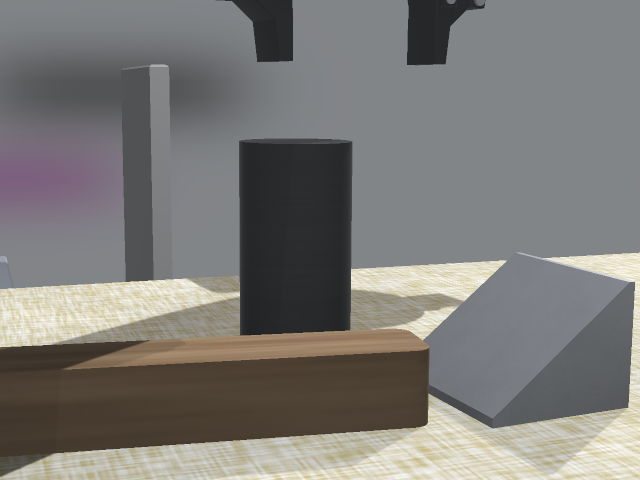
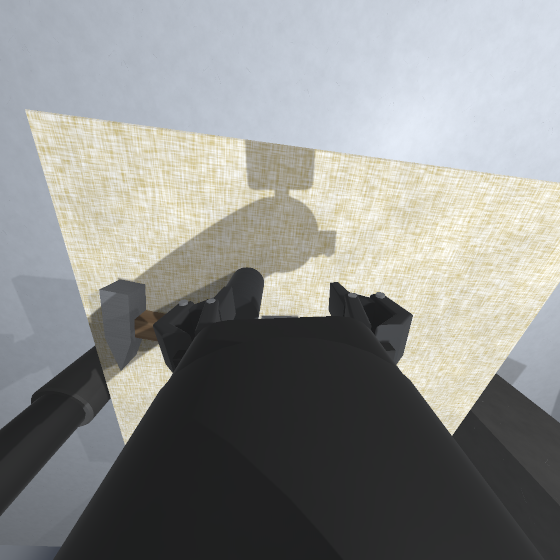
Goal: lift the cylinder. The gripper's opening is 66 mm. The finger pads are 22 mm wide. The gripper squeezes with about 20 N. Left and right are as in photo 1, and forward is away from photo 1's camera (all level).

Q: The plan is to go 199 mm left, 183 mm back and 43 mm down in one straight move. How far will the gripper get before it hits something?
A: All the way
